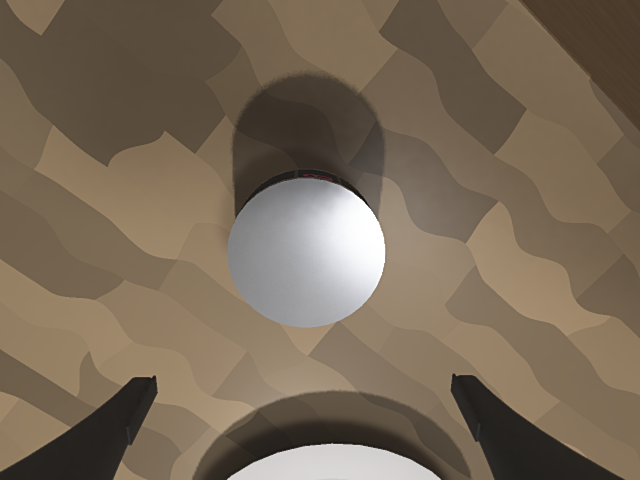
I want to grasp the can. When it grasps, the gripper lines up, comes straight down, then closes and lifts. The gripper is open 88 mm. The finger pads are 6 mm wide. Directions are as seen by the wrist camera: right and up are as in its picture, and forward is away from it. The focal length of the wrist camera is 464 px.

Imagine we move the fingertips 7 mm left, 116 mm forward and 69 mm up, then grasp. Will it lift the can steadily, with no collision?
No.
